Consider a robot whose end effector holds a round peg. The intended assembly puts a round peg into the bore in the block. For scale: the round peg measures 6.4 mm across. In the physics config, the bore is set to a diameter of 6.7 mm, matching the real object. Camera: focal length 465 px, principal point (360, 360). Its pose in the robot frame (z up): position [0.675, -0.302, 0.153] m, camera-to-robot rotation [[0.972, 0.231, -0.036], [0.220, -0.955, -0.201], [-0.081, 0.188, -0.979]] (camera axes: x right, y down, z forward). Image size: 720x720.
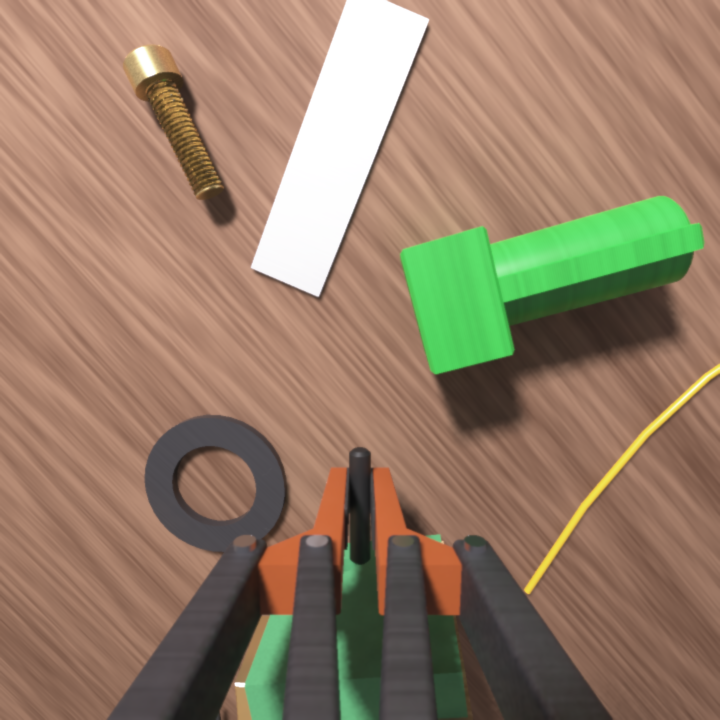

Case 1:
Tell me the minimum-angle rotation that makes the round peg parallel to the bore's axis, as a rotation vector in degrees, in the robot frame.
[1, 0, 9]
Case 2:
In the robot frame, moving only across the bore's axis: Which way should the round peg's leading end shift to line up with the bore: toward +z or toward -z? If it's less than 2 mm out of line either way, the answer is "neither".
-z
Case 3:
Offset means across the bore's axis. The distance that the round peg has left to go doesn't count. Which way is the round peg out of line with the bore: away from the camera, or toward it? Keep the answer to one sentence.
It is out of line toward the camera.
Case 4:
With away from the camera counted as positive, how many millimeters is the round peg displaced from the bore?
-7 mm
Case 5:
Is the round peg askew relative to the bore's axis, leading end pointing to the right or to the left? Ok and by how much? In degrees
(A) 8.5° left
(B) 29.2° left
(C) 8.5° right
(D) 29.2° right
A
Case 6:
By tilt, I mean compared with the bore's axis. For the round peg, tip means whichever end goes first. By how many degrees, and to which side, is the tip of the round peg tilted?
8.5° to the left
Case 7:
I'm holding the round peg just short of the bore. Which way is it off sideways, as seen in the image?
Right.
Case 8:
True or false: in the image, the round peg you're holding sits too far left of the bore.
False
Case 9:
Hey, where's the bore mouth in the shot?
(345, 565)
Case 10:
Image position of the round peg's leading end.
(359, 560)
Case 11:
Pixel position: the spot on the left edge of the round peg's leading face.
(352, 561)
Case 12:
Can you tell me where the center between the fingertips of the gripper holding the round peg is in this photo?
(360, 484)
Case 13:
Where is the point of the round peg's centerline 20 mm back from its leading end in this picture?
(359, 500)
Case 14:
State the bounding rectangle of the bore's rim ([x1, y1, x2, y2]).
[335, 558, 355, 571]
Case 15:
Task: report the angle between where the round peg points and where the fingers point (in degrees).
90.0
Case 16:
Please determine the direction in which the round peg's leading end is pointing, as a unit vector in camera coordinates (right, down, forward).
[0.00, 0.98, 0.18]
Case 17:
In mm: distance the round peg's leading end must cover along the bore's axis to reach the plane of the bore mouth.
5 mm
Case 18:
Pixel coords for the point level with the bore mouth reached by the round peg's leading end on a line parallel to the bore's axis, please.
(362, 575)
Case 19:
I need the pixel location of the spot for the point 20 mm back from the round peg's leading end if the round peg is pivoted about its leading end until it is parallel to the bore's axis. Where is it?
(350, 500)
